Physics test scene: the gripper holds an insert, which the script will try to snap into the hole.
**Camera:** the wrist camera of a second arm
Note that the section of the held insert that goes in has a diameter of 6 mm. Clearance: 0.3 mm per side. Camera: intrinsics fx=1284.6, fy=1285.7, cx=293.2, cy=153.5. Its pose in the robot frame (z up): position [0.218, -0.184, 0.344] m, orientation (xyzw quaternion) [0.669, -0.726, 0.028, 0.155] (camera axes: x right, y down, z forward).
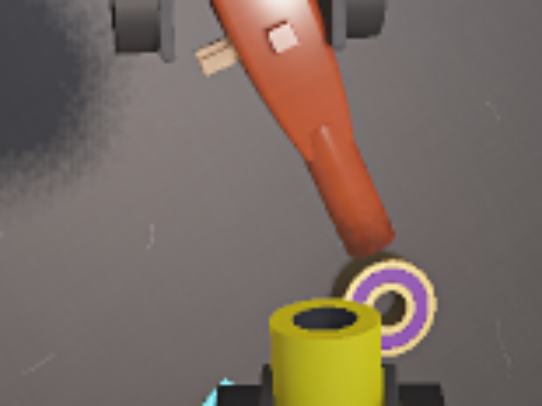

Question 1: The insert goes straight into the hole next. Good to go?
Not yet. Tilt the insert's rear end 21° right and 6° away from the camera, pivoting on its leading end. Move the insert 5.1 mm left and 19.3 mm towards the camera. Then push it straight in.

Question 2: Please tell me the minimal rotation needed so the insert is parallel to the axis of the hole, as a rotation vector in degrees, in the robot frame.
[1, -1, -22]

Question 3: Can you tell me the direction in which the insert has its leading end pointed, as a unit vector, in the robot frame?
[-0.93, -0.37, -0.04]

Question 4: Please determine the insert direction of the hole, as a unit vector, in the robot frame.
[-1.00, 0.00, -0.06]

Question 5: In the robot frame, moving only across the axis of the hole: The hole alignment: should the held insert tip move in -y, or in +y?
+y

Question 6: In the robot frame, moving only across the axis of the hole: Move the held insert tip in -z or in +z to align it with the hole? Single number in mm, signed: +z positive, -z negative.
16.9
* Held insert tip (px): (371, 244)
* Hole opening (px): (325, 318)
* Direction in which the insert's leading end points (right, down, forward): [0.40, 0.86, 0.31]
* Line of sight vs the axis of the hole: 69°
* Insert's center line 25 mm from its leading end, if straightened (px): (365, 22)
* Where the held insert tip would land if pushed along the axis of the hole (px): (371, 254)
